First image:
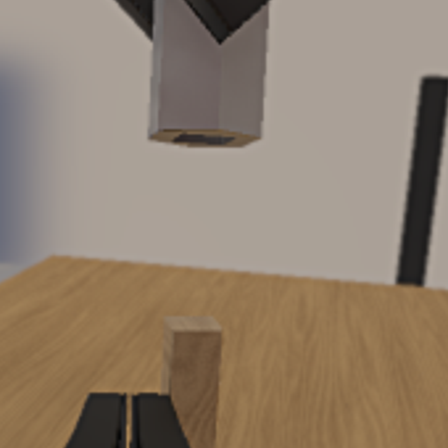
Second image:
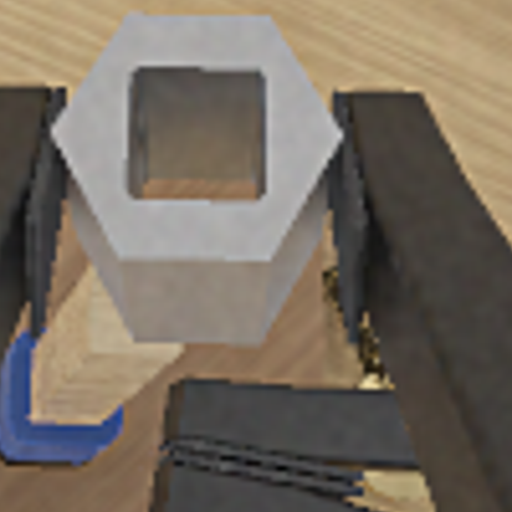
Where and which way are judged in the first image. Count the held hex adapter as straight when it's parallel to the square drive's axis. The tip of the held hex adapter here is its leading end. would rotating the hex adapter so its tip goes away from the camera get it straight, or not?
yes

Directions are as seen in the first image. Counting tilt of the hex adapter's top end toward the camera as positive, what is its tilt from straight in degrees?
-11°
